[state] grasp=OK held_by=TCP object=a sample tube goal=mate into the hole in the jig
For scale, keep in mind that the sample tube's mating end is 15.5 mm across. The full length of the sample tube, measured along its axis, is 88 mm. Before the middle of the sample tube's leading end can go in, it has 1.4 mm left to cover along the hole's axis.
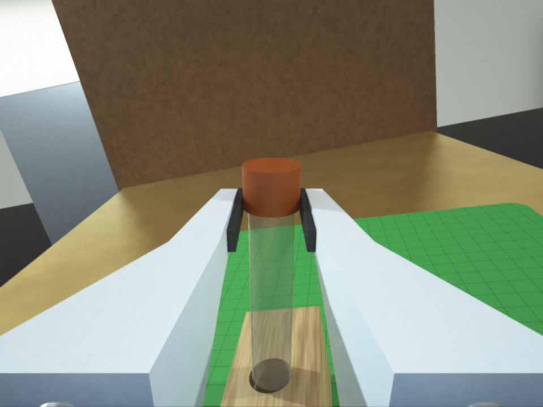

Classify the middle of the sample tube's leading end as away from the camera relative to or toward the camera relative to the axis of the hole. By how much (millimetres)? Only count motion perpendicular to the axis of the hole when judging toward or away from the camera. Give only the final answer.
Toward, 2.2 mm
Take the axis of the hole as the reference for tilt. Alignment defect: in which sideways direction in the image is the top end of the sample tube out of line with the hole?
Right
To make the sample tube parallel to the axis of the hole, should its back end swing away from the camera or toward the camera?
Away
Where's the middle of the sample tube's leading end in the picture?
(271,376)
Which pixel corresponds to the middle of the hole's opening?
(270,374)
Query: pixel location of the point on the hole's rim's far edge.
(266,359)
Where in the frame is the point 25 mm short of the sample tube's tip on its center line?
(271,325)
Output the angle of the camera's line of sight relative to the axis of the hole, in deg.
45°
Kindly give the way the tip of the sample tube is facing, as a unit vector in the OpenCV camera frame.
[0.00, 0.93, 0.36]
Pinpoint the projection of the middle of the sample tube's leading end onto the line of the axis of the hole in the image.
(269,372)
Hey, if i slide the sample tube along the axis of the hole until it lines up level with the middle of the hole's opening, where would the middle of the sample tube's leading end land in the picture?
(272,378)
